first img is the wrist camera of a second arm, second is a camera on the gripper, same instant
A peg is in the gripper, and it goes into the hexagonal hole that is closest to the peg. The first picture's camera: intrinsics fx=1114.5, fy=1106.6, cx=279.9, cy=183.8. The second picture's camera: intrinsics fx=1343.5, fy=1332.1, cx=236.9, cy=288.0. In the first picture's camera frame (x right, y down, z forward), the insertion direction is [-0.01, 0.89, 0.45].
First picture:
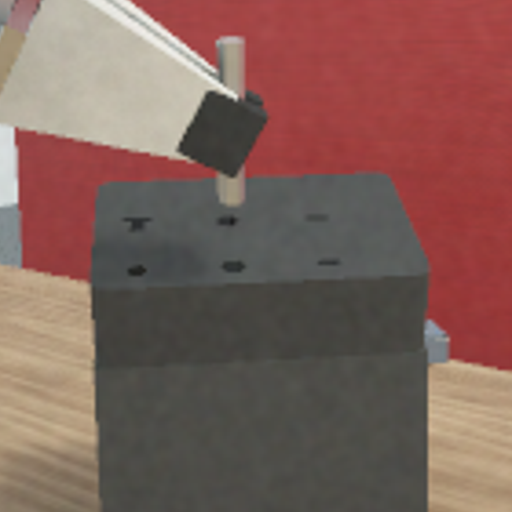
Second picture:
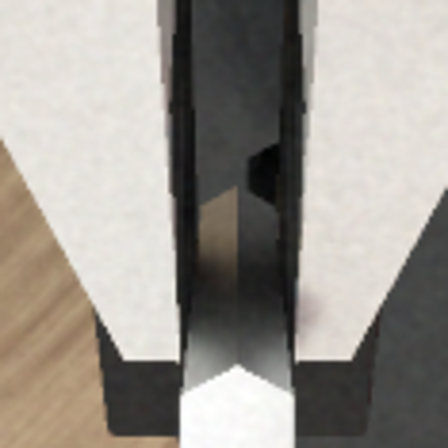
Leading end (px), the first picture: [232, 200]
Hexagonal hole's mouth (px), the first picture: [233, 266]
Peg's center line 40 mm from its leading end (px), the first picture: [231, 65]
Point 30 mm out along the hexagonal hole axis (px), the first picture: [233, 176]
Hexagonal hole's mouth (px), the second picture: [277, 177]
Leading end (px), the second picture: [237, 225]
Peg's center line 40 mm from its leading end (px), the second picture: [237, 382]
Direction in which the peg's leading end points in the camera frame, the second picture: [0.00, -0.31, 0.95]
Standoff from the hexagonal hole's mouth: 23.6 mm
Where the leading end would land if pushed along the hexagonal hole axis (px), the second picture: [257, 171]
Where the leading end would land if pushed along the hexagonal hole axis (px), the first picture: [232, 270]

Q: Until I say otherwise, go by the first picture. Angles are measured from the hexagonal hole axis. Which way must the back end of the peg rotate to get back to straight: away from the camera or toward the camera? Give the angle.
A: Toward the camera, 5°

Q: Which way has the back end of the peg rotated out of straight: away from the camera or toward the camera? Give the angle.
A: Away from the camera, 5°

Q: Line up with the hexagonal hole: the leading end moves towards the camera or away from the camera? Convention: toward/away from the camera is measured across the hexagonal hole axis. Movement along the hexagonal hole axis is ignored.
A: Away

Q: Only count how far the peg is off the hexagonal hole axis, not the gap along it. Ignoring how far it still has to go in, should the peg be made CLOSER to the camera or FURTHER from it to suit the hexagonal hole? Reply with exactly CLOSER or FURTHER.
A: FURTHER

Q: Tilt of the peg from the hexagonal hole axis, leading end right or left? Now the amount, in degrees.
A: 0°

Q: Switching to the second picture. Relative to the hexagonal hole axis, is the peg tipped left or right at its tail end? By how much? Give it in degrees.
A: Right, 5°

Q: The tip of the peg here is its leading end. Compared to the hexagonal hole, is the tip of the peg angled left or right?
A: Left.
